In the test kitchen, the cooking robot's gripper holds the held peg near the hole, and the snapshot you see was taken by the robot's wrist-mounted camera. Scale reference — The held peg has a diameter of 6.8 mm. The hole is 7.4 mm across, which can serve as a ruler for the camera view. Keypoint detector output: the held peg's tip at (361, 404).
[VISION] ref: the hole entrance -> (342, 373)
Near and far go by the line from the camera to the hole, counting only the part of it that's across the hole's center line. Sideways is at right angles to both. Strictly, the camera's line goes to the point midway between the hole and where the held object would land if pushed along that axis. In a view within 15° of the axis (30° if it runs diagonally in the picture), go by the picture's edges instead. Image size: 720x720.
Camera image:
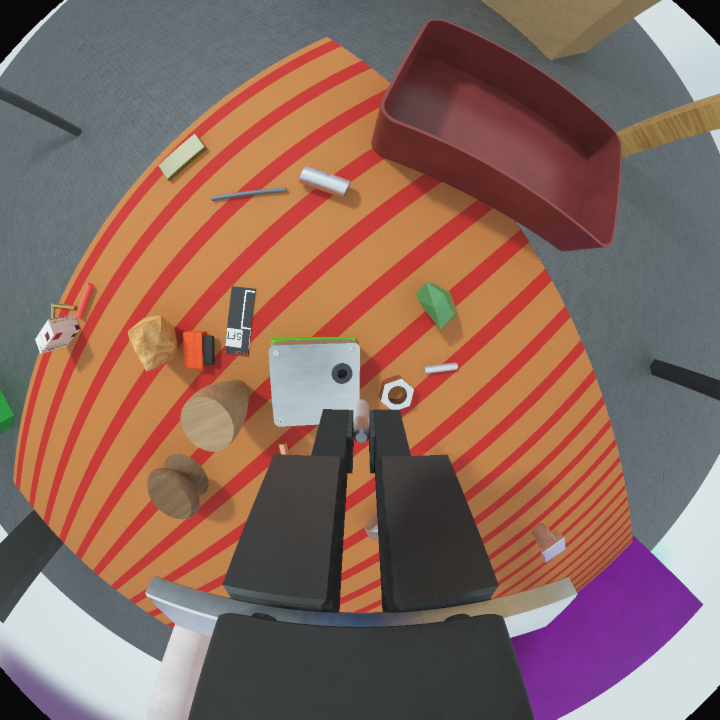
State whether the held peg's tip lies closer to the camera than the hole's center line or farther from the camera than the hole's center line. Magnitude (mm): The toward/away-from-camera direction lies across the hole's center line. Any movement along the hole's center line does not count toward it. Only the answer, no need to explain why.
closer, 3.0 mm
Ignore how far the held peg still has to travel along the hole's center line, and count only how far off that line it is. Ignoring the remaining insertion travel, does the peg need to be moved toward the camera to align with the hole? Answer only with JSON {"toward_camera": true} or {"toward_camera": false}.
{"toward_camera": false}
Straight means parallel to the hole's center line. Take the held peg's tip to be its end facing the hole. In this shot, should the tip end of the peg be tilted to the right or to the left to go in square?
It should be tilted to the left.
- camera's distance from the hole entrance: 22.0 cm
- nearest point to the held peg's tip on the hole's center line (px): (362, 410)
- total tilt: 13°
